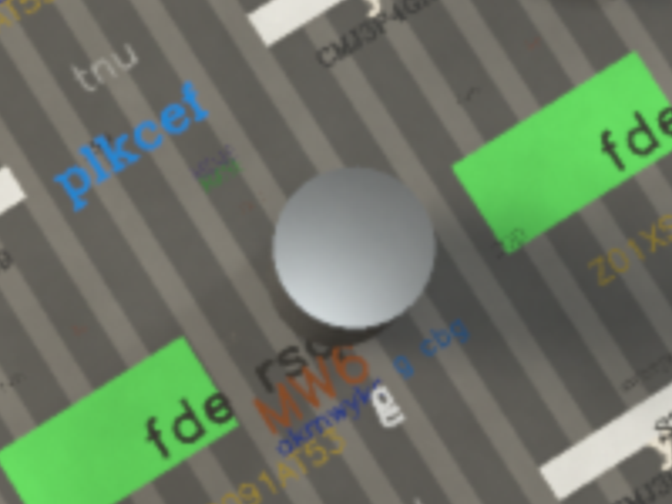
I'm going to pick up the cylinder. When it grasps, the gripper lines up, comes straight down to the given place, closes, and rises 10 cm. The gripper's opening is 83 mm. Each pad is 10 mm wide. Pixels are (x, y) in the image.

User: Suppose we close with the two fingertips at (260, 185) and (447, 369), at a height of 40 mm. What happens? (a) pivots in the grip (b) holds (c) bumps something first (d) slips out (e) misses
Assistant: b
